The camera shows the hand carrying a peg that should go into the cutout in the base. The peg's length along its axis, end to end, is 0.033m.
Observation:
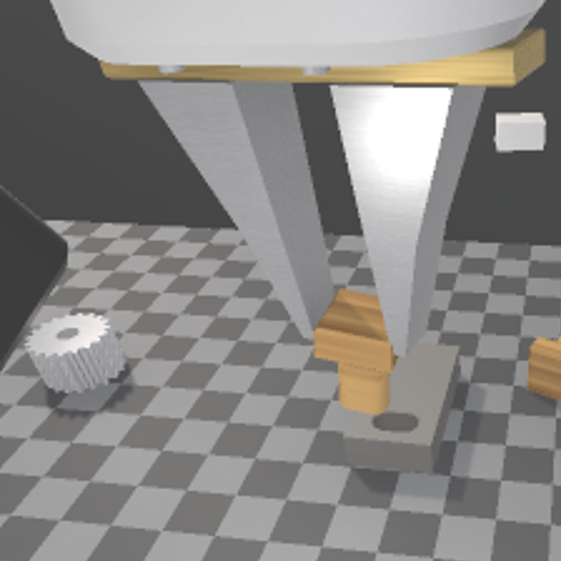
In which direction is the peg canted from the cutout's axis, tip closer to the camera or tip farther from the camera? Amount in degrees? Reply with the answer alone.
4° farther
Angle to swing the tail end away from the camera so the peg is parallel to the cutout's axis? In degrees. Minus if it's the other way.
4
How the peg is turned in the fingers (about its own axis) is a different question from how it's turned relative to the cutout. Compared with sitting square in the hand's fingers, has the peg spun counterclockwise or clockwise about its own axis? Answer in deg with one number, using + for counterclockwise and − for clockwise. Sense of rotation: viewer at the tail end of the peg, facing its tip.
13
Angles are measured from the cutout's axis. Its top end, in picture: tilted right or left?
right
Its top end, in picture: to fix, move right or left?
left
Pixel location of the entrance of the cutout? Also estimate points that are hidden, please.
(395, 420)
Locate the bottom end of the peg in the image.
(364, 402)
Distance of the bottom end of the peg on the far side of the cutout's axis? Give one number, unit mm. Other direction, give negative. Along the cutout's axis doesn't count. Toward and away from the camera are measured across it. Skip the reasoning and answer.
-20
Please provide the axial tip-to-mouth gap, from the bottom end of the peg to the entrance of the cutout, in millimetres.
27
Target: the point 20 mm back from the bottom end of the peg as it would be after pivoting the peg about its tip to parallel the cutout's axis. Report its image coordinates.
(355, 348)
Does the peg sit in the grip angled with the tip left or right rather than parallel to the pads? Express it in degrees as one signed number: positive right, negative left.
-12
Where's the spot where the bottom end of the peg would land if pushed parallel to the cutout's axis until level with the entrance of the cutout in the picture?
(373, 463)
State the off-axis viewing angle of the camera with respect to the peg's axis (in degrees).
47
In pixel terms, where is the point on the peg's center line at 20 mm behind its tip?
(364, 351)
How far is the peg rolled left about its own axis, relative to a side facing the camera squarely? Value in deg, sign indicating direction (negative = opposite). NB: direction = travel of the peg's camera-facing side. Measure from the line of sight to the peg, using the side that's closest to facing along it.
16
